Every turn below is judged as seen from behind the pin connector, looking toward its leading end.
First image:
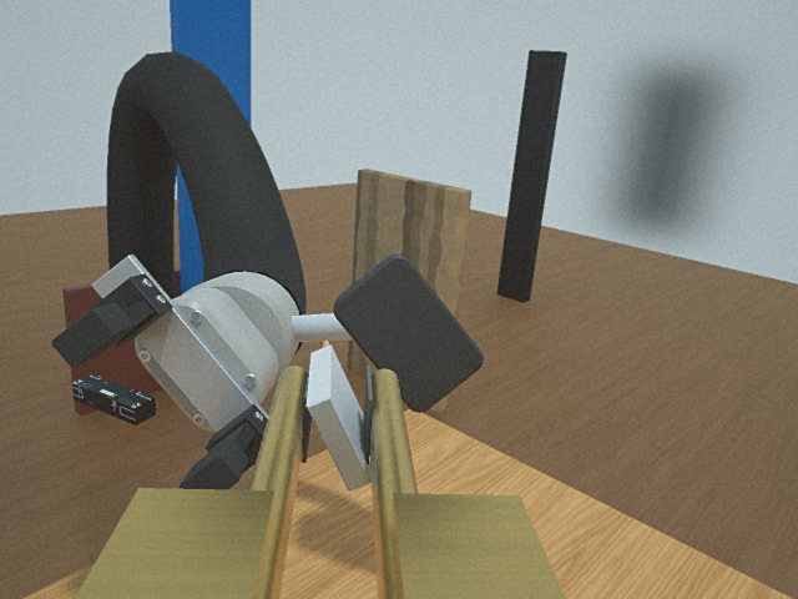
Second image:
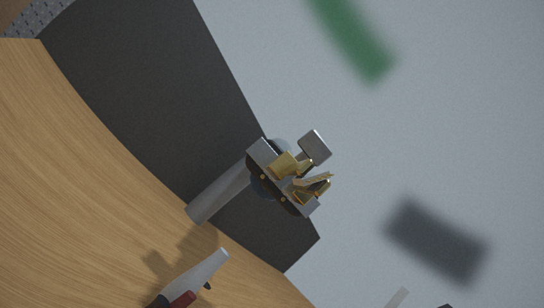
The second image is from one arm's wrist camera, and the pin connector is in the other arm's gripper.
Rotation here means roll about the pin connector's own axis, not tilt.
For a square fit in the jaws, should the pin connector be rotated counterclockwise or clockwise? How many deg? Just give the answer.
26 deg clockwise
